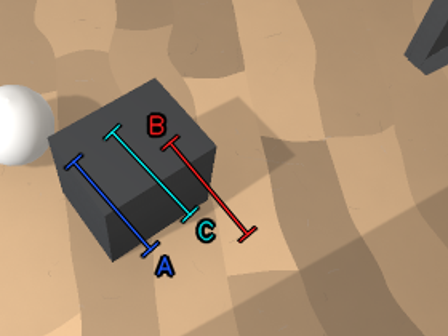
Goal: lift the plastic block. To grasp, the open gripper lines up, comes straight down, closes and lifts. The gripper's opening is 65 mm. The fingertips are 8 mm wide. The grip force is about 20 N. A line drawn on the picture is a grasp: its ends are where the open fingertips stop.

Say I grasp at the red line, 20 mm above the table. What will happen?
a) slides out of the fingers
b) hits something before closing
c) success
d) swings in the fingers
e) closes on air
b
